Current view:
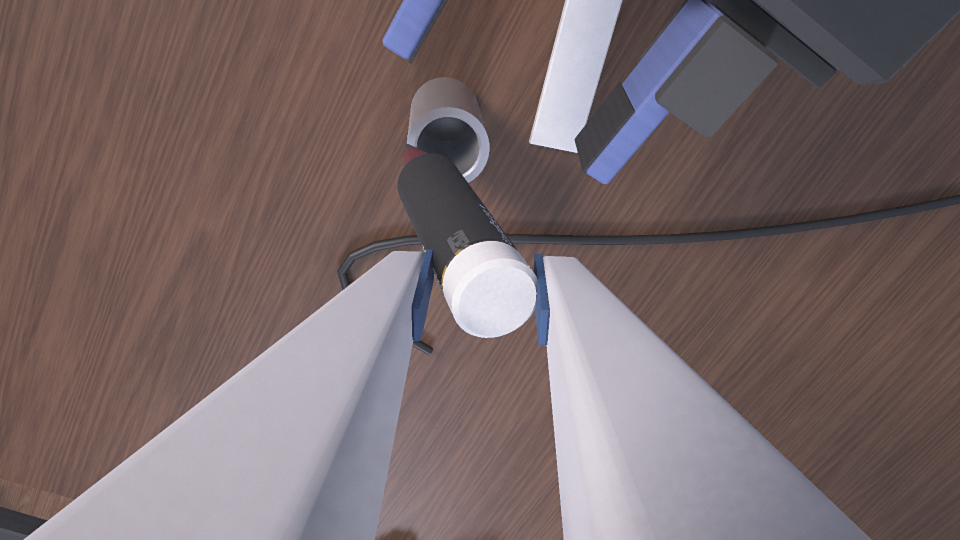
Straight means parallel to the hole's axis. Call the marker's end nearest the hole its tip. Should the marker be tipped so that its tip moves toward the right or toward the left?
Its tip should move toward the right.
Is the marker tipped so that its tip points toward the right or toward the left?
Its tip points toward the left.
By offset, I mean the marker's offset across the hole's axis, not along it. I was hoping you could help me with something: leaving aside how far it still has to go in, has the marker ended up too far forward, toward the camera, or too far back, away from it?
forward
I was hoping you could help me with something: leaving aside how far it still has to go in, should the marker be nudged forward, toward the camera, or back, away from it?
back
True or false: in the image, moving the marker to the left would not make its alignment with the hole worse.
False
